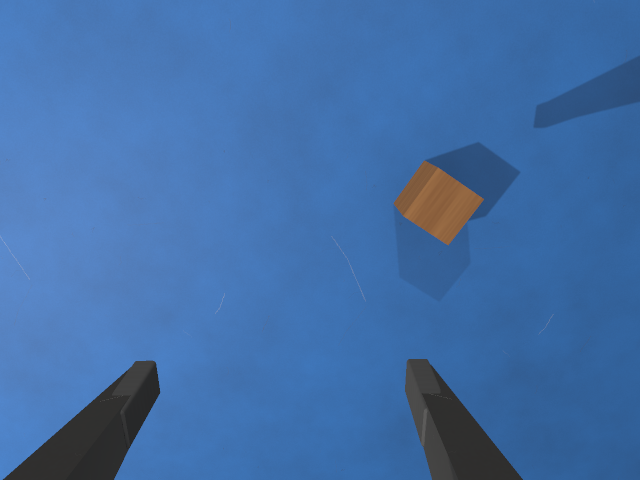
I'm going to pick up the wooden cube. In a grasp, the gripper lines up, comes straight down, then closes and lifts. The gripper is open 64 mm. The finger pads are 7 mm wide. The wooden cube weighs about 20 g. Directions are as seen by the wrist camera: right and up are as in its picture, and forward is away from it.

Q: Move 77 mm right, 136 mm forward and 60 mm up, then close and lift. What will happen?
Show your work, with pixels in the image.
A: Open fingertips: [380, 198] and [489, 197]
Their height above the table: 19 mm
Way in: clear.
The fingers overlap it by 13 mm from their tips.
Width at the pads: 41 mm
Once gripped, the pads press on it about 10° from head-on.
Weight: about 20 g
Center of mass: [435, 201], 4 mm horizontally from the middle of where it's gripped
The pads can hold that.
Answer: It's held firmly, and lifts cleanly.

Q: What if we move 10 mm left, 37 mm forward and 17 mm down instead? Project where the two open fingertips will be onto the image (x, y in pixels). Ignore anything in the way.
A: [171, 391] and [355, 390]

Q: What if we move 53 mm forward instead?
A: [211, 332] and [377, 331]

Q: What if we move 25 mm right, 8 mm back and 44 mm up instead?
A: [249, 203] and [515, 201]

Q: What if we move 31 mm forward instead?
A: [194, 346] and [386, 345]
